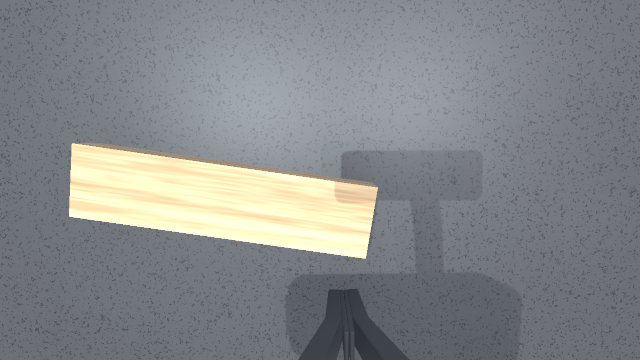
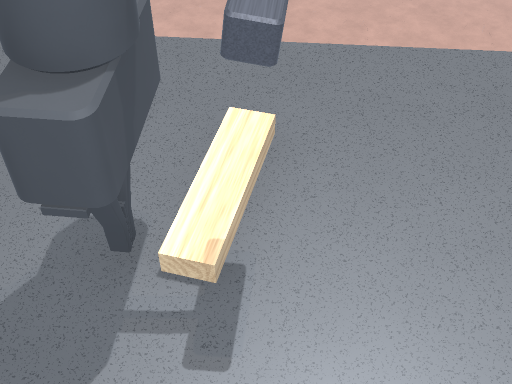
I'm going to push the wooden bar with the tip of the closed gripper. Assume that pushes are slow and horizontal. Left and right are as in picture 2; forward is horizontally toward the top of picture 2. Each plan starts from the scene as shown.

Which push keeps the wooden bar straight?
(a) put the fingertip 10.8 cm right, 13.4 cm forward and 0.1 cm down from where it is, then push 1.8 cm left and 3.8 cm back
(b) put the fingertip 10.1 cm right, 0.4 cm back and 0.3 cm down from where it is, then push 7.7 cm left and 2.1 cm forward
(a)
